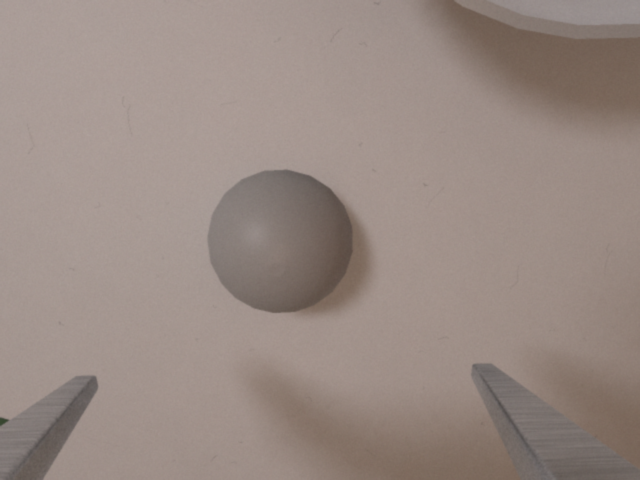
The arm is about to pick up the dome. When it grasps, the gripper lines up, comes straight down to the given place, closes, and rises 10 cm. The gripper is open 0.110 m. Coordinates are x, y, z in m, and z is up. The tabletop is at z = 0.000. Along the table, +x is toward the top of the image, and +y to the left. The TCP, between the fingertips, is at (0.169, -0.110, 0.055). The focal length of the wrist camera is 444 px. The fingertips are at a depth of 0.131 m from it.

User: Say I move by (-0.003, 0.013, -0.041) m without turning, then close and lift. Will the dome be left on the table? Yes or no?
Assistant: Yes
